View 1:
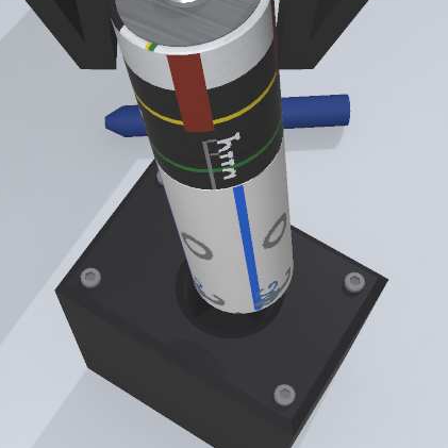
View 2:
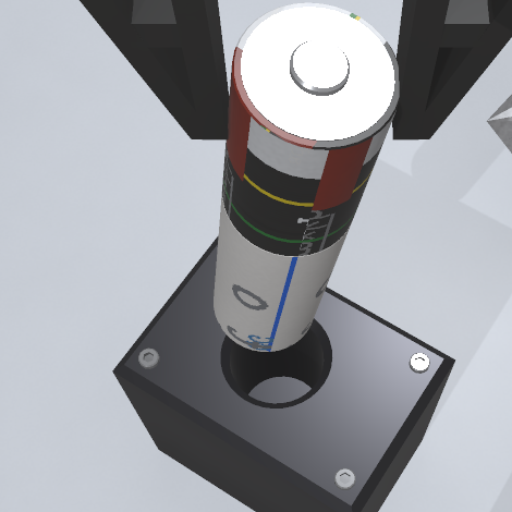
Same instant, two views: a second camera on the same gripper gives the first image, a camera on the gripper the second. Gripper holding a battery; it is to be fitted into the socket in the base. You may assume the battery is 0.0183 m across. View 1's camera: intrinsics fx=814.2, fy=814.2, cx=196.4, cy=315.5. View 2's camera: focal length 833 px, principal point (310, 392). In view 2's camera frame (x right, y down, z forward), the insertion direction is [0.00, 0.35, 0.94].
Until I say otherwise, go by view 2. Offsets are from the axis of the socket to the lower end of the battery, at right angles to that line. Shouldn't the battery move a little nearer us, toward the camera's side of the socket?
Yes
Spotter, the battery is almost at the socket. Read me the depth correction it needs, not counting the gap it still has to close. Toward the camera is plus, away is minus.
+3 mm
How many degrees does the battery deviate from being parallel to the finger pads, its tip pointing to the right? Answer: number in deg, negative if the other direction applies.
-8
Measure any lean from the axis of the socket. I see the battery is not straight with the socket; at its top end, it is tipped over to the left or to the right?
It is tipped to the right.
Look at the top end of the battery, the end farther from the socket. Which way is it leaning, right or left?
Right
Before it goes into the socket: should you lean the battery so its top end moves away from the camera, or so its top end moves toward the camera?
away
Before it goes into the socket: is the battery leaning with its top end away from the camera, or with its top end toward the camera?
toward
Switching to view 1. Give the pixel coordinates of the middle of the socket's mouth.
(230, 286)
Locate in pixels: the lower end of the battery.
(242, 268)
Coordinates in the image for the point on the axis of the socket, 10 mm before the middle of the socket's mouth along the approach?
(232, 266)
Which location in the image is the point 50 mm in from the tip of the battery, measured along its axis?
(206, 80)
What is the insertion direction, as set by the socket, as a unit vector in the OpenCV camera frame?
[0.00, 0.35, 0.94]
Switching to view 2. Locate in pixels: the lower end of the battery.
(264, 304)
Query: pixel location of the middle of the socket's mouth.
(276, 355)
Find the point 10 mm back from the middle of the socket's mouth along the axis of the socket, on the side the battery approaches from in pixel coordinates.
(274, 334)
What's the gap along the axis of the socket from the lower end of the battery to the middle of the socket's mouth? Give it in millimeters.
16 mm
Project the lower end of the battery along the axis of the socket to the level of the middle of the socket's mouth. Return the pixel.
(268, 341)
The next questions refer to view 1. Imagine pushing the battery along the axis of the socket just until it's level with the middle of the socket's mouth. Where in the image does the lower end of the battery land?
(238, 301)
